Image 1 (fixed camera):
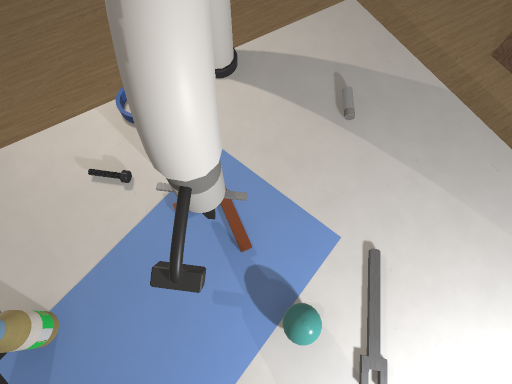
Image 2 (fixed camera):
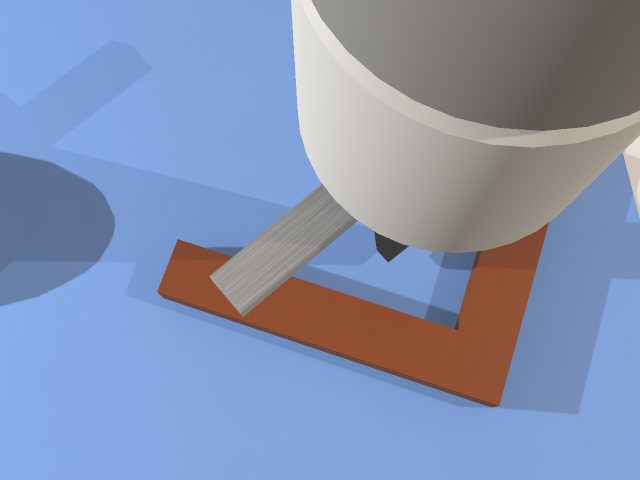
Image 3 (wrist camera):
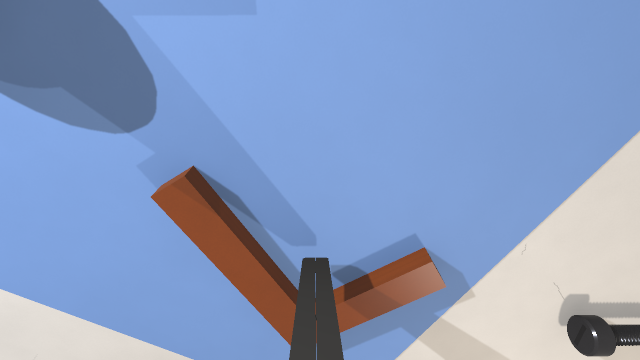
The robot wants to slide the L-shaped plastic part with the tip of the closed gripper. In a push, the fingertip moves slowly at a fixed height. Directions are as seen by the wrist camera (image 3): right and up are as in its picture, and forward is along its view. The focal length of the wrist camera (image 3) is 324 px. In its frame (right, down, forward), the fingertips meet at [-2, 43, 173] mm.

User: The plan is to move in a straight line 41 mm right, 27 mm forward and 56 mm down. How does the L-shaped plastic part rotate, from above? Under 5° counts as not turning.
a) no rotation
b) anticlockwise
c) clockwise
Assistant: c
